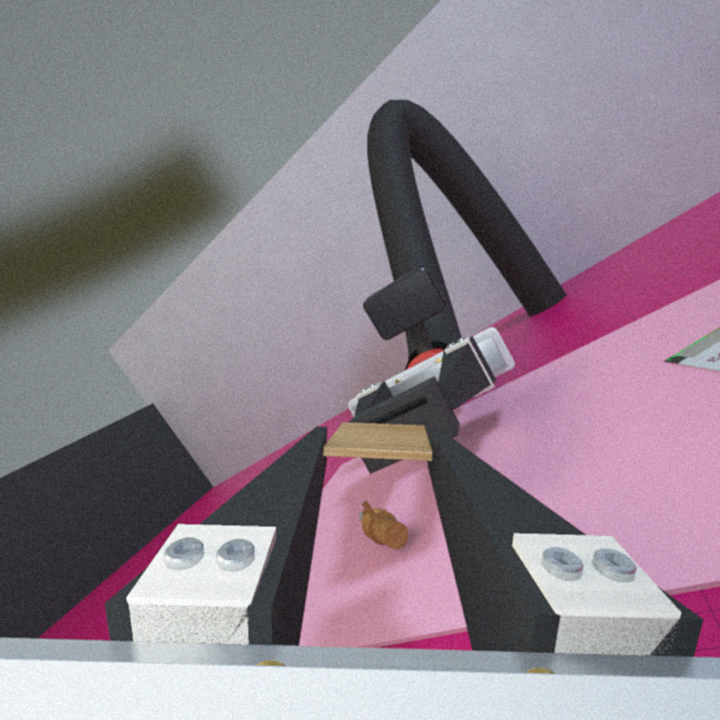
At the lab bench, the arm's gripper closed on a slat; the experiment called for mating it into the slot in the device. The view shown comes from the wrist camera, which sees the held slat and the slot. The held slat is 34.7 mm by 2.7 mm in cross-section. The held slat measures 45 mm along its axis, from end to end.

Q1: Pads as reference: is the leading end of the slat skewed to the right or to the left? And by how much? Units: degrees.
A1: right, 5°
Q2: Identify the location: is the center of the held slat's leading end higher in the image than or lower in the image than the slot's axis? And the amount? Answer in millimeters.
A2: lower, 0.2 mm
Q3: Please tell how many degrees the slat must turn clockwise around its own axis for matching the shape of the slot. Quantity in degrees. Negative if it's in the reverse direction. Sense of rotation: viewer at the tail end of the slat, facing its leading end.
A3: -29
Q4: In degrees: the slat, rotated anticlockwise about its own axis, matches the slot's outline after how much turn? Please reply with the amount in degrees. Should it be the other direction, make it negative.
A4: +29
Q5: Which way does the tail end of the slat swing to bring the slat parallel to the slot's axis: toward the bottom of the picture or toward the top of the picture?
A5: down
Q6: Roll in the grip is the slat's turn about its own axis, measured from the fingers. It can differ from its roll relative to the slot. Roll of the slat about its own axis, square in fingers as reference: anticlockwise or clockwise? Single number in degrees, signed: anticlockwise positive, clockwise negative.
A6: 0
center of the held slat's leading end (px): [382, 427]
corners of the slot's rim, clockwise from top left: [359, 426], [424, 395], [428, 402], [363, 433]
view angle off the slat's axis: 11°
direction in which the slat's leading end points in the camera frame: [0.10, -0.03, 0.99]
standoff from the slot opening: 21.2 mm
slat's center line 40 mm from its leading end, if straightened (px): [355, 459]
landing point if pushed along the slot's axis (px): [393, 415]
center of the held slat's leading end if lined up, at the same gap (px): [382, 426]
